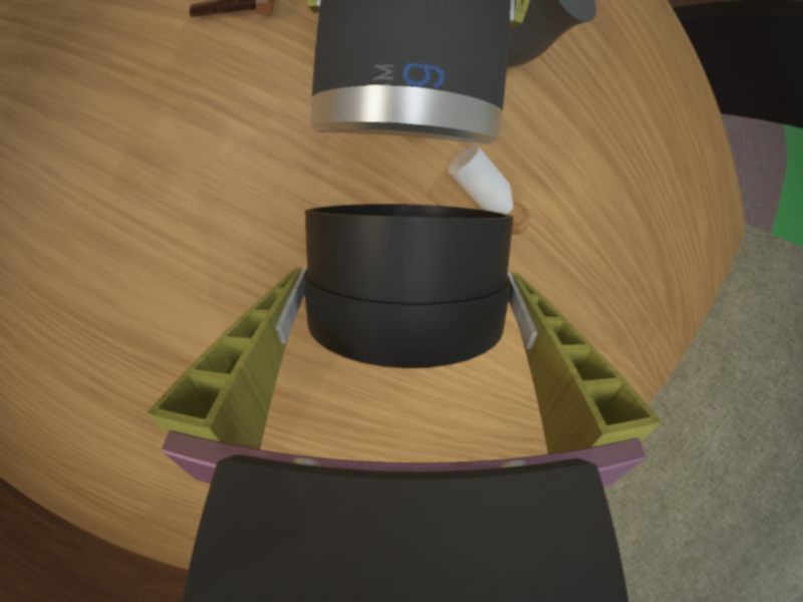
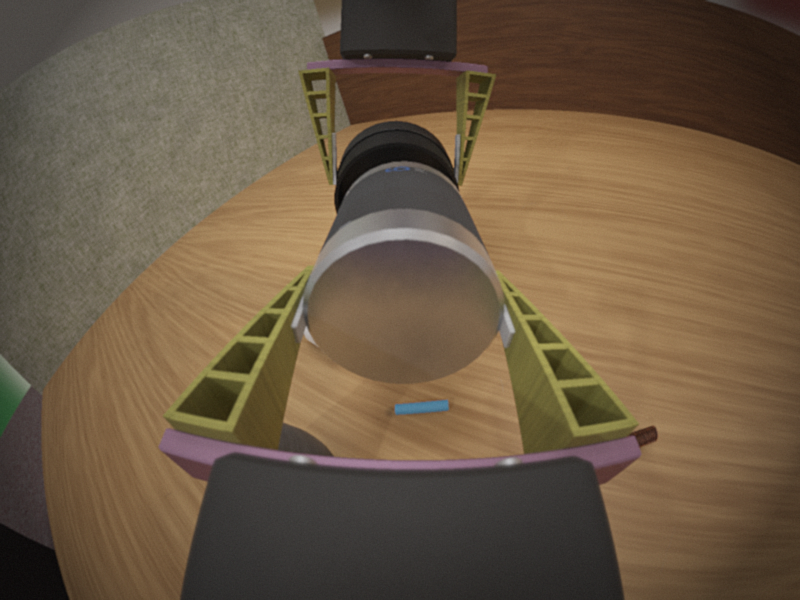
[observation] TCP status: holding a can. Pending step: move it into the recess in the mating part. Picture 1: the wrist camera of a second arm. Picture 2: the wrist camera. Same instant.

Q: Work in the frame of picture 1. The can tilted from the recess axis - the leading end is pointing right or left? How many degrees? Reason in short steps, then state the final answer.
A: Leading end at (404, 134)
50 mm back along its center line: (415, 2)
If it were straight, that would be at (407, 10)
The difference has a component of 7.7 px right
At about 2.92 px/mm, that's 7.7 / 2.92 = 2.6 mm
Its back end leans asin(2.6 / 50) = 3° that way, so its leading end points left
Answer: left, 3°
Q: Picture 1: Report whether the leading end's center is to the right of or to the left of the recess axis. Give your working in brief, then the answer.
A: Leading end at (404, 134), recess at (409, 208)
Gap along the axis ≈ 25.9 mm
Pushed straight in, it lands at (402, 208)
Its miss has a component of 6.2 px left
Scale that way ≈ 2.89 px/mm
Offset = 6.2 / 2.89 = 2.1 mm
Answer: left
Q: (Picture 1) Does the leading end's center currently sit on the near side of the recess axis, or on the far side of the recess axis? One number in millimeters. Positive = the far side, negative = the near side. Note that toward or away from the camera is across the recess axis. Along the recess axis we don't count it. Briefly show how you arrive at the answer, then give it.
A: Picture 1: leading end at (404, 134), recess at (409, 208)
Picture 2: leading end at (403, 221), recess at (397, 202)
Let g be the gap along the axis, d the offset away from picture 1's camera, and s the offset to the right in picture 1
s ≈ -2.1 mm
In picture 1 it looks 25.6 mm out along the axis: 1.0 g + 0.06 d = 25.6
In picture 2 it looks 9.9 mm out along the axis: 0.49 g + 0.87 d - 0.08 s = 9.9
Solving: g = 25.8 mm, d = -3.3 mm
Answer: -3.3
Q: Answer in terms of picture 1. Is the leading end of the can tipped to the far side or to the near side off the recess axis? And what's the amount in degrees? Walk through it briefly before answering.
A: Leading end at (404, 134)
50 mm back along its center line: (415, 2)
If it were straight, that would be at (407, 10)
The difference has a component of 9.8 px to the near side
At about 1.37 px/mm, that's 9.8 / 1.37 = 7.2 mm
Its back end leans asin(7.2 / 50) = 8° that way, so its leading end points to the far side
Answer: far side, 8°
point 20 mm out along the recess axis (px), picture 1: (410, 152)
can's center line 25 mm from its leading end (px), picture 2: (403, 245)
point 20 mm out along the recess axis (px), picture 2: (398, 220)
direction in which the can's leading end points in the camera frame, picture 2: [0.01, -0.62, 0.78]
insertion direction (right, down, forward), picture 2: [-0.04, -0.73, 0.68]
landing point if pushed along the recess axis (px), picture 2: (401, 197)
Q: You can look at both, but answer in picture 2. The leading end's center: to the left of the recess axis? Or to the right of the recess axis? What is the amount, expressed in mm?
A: right, 2.5 mm
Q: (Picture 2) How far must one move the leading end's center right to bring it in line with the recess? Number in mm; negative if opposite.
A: -2.5
